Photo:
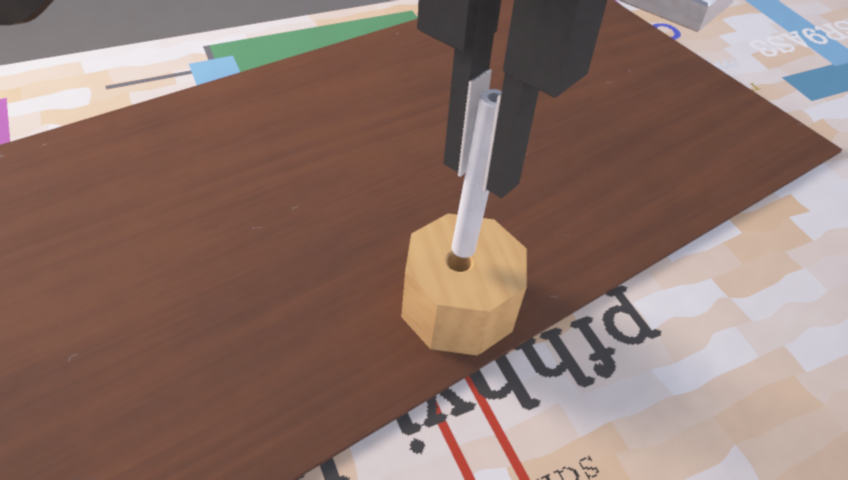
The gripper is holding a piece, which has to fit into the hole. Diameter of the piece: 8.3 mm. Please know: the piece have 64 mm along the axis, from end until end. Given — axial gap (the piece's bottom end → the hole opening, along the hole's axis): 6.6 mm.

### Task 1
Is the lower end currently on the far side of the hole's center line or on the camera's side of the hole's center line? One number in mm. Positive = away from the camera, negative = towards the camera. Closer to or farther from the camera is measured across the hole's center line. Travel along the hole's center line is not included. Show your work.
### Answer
Lower end at [463, 248], hole at [459, 260]
Gap along the axis ≈ 6.6 mm
Pushed straight in, it lands at [461, 260]
Its miss has a component of 0.8 px away from the camera
Scale that way ≈ 2.17 px/mm
Offset = 0.8 / 2.17 = 0.4 mm
So: +0.4
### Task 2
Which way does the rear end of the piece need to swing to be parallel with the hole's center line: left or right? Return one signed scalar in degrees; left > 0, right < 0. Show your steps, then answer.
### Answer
Lower end at [463, 248]
50 mm back along its center line: [487, 136]
If it were straight, that would be at [483, 137]
The difference has a component of 2.9 px right
At about 3.45 px/mm, that's 2.9 / 3.45 = 0.8 mm
Its rear end leans asin(0.8 / 50) = 1° that way, so its lower end points left
So: +1
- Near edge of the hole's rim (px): [457, 270]
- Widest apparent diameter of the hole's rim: 25 px
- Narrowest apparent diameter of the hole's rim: 19 px
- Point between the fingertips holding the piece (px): [480, 176]
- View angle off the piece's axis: 42 degrees
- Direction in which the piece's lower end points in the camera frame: [-0.09, 0.66, 0.74]
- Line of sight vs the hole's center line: 40 degrees
